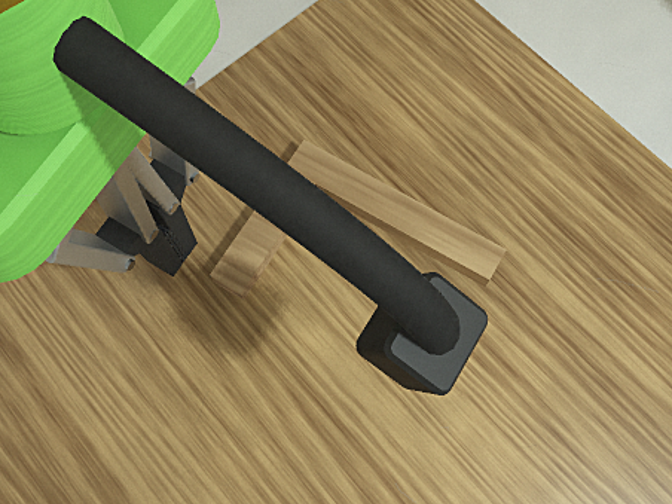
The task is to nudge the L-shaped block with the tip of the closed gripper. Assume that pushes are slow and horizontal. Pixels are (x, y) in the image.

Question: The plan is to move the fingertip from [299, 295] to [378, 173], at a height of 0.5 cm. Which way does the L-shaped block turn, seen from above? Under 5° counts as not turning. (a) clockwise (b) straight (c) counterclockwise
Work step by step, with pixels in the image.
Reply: In the image, it goes mostly up.
The center of mass is at [346, 219].
The push's line passes through the center of mass.
Pushing up, through the center of mass, slides it with almost no turn.
Answer: b
